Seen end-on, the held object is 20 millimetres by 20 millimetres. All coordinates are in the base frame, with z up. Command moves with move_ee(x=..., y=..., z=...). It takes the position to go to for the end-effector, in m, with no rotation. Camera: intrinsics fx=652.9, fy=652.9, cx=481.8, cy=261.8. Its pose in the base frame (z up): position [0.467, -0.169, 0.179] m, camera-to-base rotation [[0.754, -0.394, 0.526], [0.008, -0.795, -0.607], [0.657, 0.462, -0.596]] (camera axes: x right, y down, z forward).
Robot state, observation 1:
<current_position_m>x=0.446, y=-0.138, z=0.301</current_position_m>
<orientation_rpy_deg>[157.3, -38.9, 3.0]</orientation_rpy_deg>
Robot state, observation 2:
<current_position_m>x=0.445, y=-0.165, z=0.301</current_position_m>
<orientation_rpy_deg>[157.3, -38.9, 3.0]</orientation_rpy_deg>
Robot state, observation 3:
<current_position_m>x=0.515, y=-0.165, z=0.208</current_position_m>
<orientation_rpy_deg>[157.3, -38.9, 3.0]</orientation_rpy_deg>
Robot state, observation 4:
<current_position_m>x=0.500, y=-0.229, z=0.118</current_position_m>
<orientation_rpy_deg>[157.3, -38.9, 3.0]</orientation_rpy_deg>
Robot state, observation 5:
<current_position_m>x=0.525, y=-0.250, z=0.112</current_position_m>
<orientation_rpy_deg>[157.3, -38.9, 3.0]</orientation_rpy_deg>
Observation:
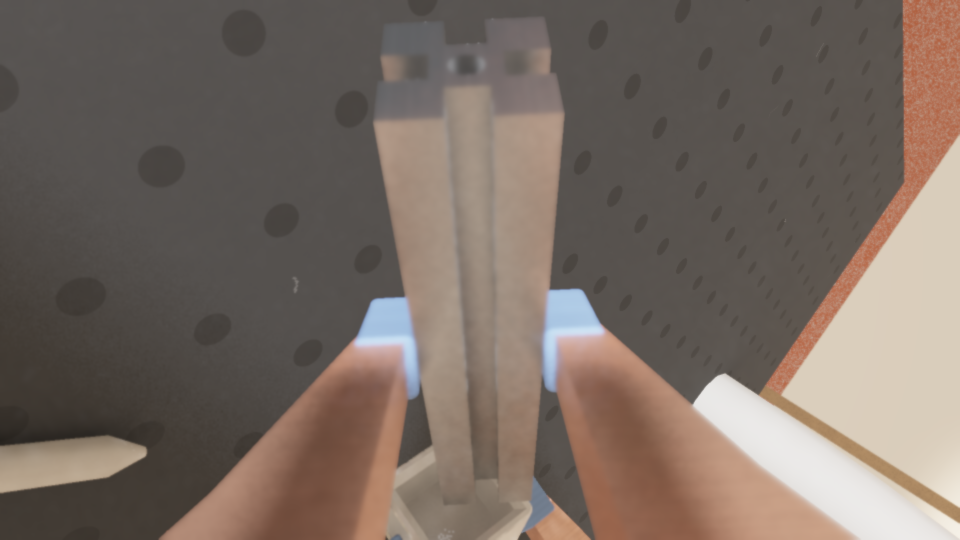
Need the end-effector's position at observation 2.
x=0.445, y=-0.165, z=0.301
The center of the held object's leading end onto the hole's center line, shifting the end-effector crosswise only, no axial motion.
move_ee(x=0.517, y=-0.250, z=0.111)
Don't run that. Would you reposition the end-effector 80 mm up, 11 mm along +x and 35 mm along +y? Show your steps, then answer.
Now at x=0.525, y=-0.250, z=0.112
Move by x=0.011, y=0.035, z=0.080
x: 0.525 + 0.011 = 0.536
y: -0.250 + 0.035 = -0.215
z: 0.112 + 0.080 = 0.192
Answer: move_ee(x=0.536, y=-0.215, z=0.192)
